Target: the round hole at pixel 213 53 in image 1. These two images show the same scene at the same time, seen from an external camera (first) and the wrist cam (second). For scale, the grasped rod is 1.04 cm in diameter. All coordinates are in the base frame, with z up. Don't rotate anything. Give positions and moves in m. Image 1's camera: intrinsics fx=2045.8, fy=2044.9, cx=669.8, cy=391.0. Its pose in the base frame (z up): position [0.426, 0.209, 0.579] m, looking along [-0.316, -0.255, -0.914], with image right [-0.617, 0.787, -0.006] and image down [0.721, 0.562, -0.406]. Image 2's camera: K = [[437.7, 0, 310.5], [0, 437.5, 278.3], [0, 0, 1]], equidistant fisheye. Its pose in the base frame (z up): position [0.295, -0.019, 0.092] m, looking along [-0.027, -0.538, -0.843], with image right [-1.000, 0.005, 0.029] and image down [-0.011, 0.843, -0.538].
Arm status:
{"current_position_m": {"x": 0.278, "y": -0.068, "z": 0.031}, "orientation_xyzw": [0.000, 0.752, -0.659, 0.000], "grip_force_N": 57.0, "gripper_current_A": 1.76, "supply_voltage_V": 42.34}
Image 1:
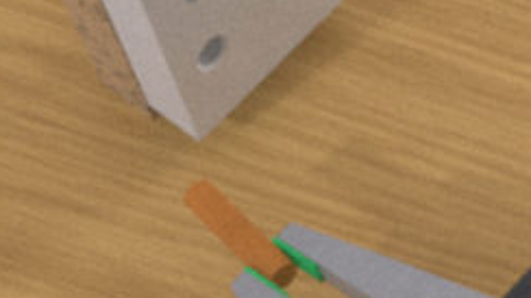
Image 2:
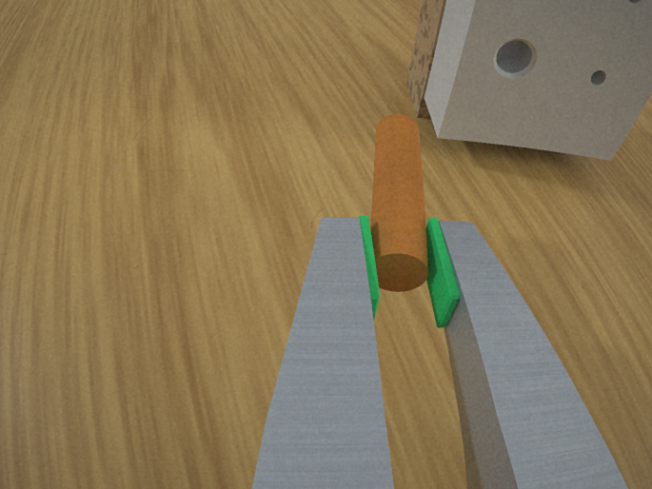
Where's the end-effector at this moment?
{"x": 0.278, "y": -0.068, "z": 0.031}
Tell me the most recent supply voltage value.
42.34 V
